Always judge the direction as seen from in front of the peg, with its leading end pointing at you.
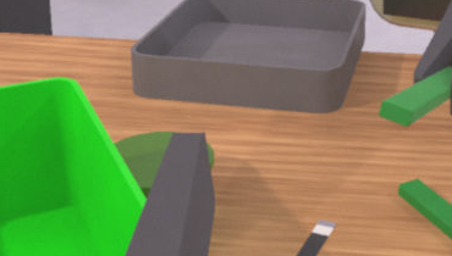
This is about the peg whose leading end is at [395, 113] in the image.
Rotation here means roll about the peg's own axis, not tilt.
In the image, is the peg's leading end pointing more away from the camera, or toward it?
Toward

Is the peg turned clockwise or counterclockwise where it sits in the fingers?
Clockwise
